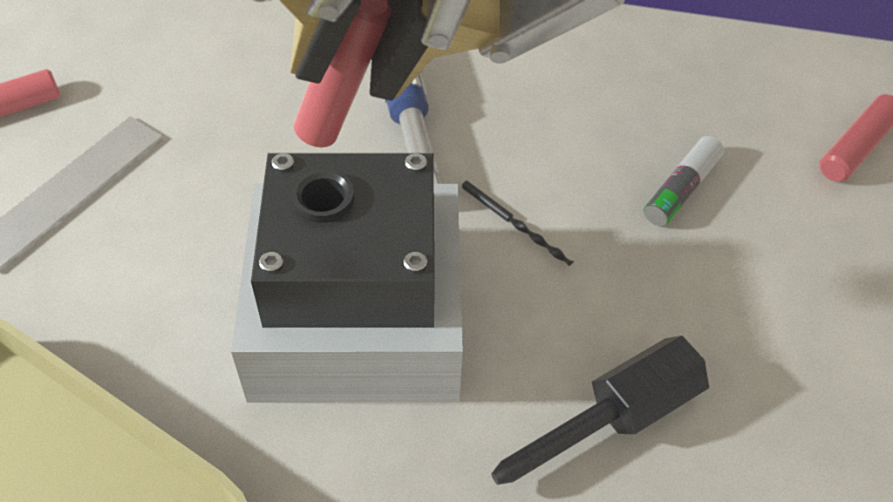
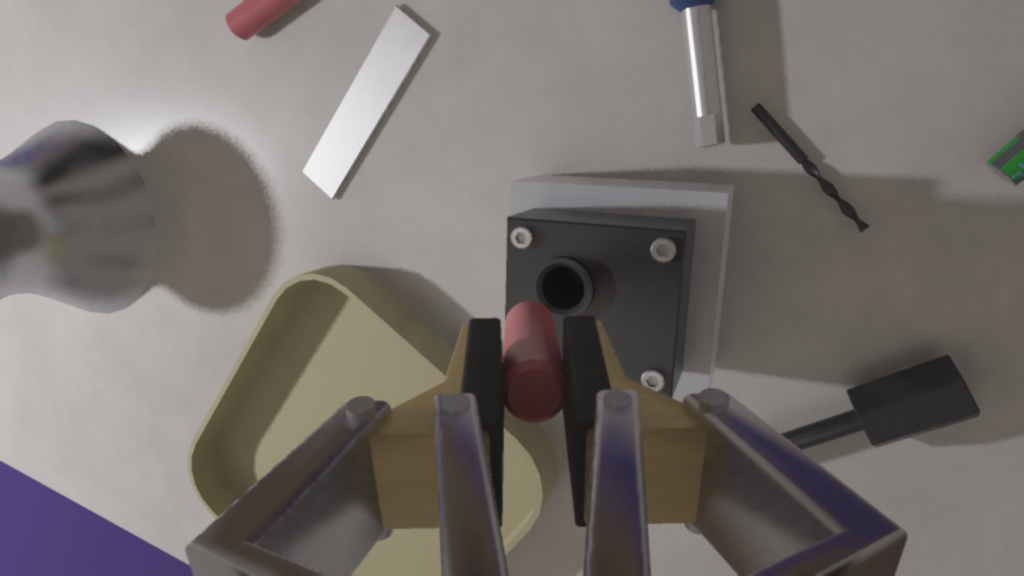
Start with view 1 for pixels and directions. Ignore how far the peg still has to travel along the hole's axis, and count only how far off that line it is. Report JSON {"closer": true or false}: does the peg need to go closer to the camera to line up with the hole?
{"closer": false}
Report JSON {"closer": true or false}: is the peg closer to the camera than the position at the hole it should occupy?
{"closer": true}
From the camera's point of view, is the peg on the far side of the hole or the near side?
The near side
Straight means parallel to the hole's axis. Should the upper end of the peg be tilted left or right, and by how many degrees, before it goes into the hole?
Left, 20.6 degrees
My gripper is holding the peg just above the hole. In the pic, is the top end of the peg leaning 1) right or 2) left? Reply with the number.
1
